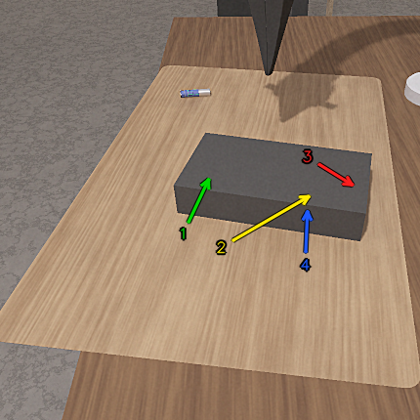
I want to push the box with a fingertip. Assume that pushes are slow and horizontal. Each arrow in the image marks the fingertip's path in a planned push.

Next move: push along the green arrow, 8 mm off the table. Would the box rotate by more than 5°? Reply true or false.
true
